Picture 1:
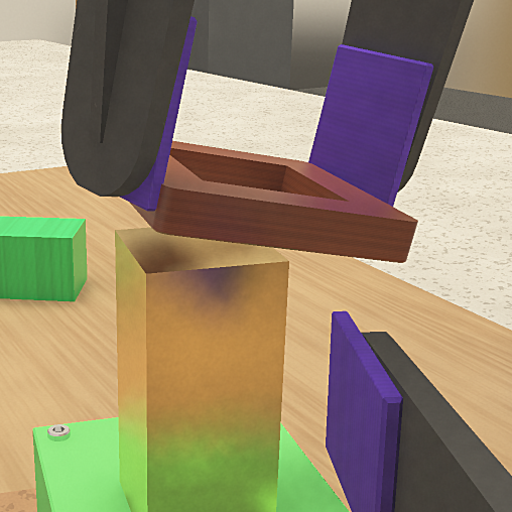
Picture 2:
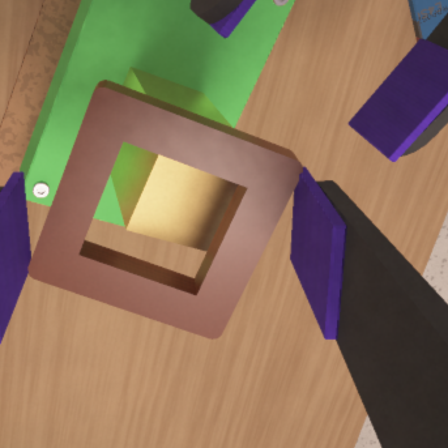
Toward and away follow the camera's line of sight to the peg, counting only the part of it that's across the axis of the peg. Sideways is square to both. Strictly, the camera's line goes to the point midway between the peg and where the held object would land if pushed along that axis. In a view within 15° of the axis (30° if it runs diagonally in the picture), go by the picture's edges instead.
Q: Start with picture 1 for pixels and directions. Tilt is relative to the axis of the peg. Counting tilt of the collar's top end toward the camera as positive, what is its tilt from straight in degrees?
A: -3°

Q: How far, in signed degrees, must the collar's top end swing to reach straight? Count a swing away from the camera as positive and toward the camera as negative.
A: -3°

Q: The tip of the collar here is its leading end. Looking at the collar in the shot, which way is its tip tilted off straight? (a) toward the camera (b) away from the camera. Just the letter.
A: a

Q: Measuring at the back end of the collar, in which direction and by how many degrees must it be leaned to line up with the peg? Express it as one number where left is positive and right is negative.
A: +11°

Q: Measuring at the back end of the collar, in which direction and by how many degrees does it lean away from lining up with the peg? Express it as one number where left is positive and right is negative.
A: -11°

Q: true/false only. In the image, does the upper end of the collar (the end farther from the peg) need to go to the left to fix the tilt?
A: true

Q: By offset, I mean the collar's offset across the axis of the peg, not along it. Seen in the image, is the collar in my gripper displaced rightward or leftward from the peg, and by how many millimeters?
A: Rightward, 7.5 mm

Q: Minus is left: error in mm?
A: 7.5 mm

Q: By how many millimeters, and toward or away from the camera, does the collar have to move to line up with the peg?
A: 5.2 mm toward the camera.
